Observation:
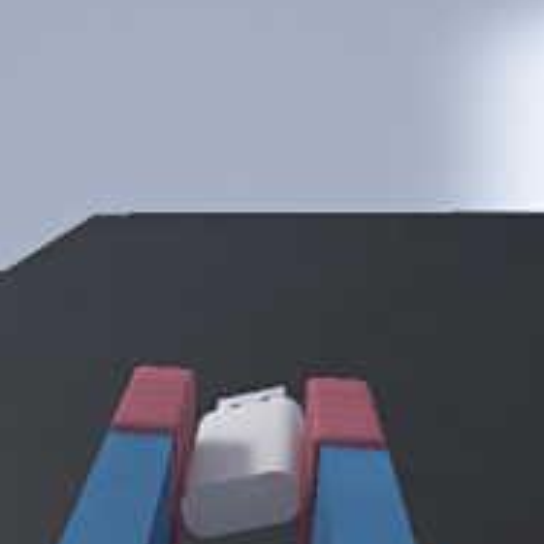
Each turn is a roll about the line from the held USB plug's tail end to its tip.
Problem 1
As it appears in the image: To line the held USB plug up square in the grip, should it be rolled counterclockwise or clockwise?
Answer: clockwise
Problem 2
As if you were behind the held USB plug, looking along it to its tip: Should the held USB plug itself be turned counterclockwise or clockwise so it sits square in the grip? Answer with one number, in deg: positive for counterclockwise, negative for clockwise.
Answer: -17
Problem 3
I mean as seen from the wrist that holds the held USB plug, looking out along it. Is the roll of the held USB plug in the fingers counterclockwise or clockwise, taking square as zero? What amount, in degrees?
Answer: counterclockwise, 17°
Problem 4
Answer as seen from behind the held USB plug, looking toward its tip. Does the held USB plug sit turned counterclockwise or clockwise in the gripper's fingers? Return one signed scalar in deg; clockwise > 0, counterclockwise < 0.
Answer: -17
